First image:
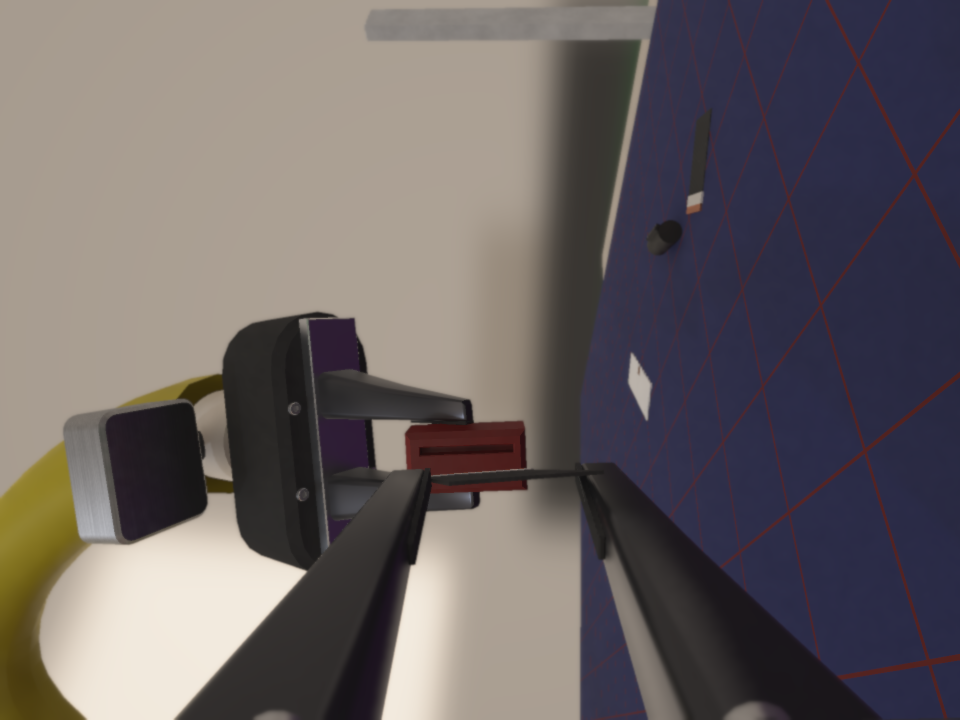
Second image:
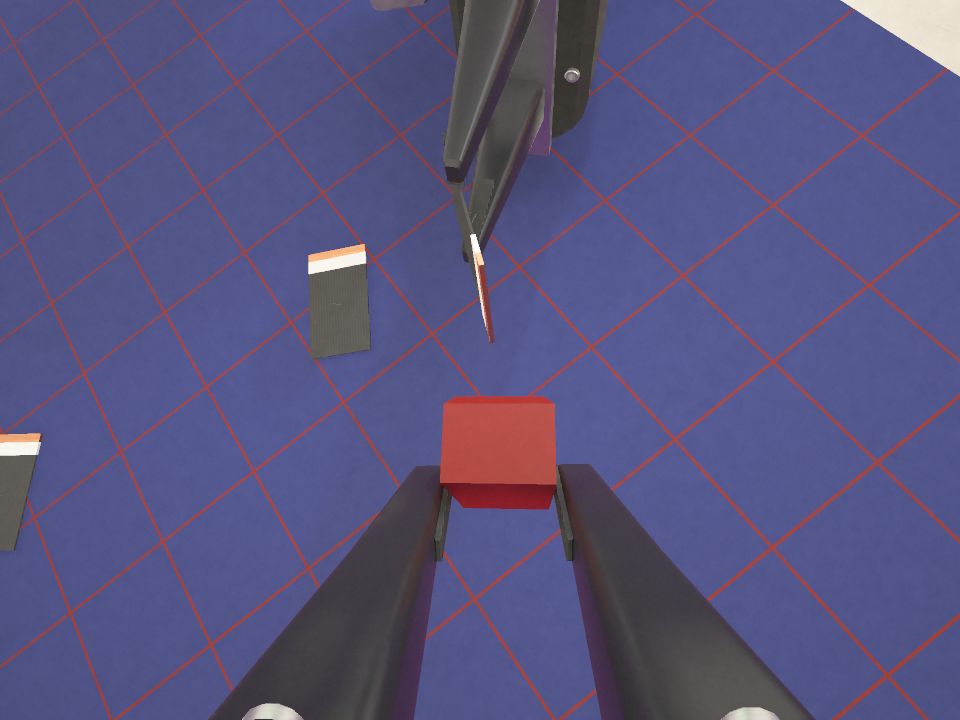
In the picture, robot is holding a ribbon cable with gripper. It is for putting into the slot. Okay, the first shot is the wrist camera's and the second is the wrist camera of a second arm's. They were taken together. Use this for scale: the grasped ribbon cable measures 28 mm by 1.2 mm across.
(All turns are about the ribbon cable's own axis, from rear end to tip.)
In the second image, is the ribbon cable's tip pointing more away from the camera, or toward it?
Toward
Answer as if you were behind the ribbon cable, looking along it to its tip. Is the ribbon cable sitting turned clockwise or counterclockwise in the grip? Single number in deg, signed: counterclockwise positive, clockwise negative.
2
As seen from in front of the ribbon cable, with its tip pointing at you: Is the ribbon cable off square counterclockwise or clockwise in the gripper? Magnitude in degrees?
Clockwise, 2°
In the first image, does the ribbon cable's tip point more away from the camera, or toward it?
Away
